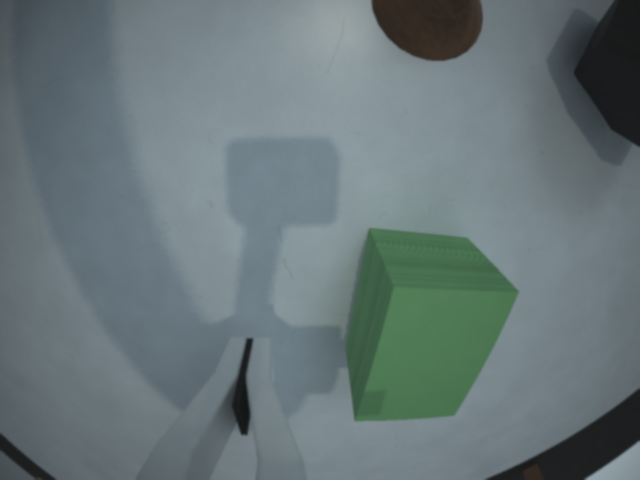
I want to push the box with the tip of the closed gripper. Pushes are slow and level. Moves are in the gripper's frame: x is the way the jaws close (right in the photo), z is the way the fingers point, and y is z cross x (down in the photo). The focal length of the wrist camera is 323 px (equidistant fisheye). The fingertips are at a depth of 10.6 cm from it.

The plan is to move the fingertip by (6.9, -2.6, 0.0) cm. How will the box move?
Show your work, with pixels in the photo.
The push goes from (252, 354) to (459, 289).
In the photo, it goes mostly right.
The center of mass is at (416, 328). Projected to the push's height, it's at (425, 350).
The push's line passes above the center of mass.
Pushing right, above the center of mass, turns it clockwise.
Answer: It slides, and turns clockwise by about 45° (seen from above).

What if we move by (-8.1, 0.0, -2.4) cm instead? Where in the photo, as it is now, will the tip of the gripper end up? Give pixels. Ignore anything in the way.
(42, 372)

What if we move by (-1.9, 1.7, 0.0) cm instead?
(212, 383)

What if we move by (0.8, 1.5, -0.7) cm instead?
(278, 395)

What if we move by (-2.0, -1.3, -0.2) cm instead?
(189, 328)

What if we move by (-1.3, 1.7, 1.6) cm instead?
(233, 355)
